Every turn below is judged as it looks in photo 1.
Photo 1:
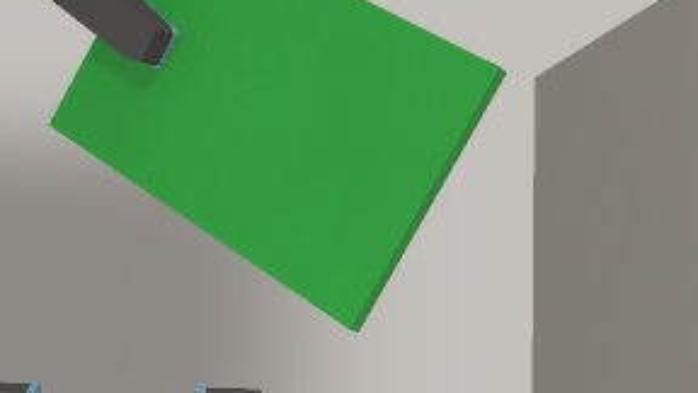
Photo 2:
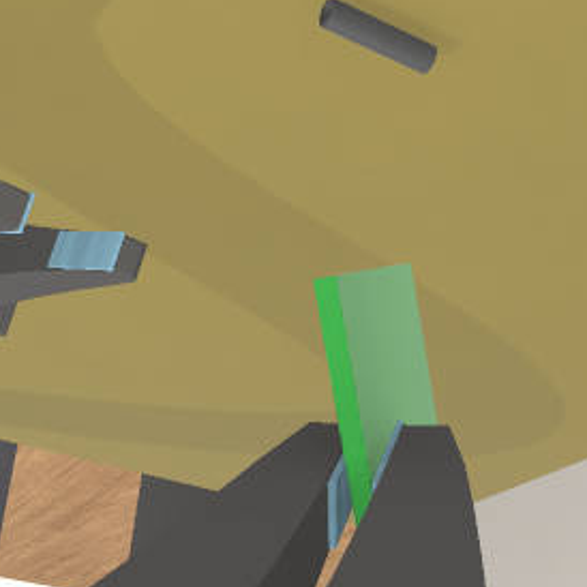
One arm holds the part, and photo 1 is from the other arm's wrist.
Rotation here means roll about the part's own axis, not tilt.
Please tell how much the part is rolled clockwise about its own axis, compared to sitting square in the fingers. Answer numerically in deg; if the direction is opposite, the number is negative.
10
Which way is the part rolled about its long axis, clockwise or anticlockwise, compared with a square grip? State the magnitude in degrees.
Clockwise, 10°
